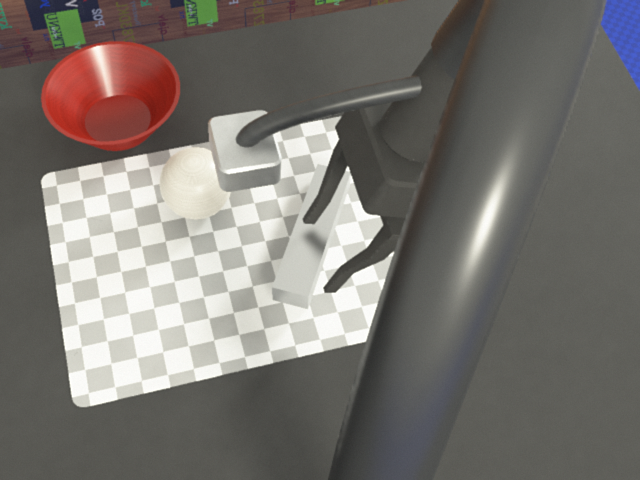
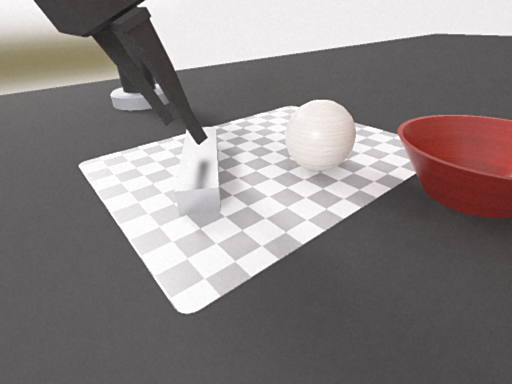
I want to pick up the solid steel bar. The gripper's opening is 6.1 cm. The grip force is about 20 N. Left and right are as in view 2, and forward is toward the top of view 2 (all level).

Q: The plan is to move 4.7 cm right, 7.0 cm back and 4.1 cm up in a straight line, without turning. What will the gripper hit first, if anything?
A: Nothing
